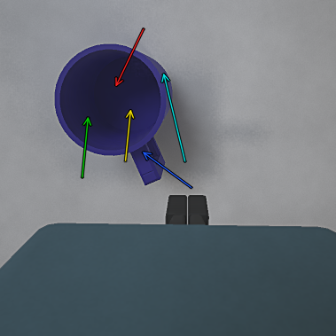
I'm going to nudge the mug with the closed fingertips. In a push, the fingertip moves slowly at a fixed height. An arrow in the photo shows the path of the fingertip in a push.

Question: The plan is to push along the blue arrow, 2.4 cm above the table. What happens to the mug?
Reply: It slides, and turns clockwise by about 15° (seen from above).
